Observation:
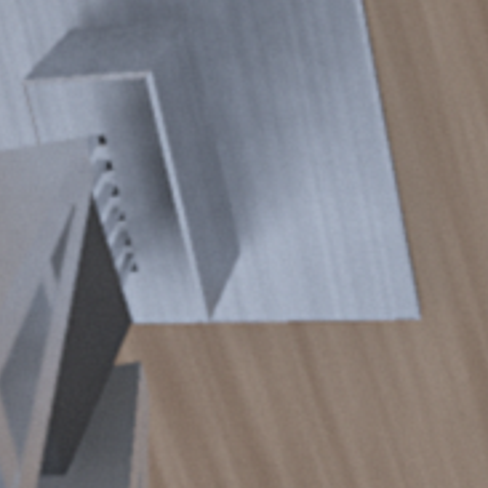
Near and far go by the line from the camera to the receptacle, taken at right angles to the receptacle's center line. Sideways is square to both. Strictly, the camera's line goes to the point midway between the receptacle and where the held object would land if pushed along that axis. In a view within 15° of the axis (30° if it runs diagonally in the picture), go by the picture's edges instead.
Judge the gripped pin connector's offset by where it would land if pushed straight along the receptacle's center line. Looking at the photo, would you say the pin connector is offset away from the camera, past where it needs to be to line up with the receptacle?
No
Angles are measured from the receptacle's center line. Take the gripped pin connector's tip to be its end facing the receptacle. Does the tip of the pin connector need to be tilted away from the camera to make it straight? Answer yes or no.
yes
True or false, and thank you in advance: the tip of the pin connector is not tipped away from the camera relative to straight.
True
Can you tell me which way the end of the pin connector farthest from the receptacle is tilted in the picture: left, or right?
Right
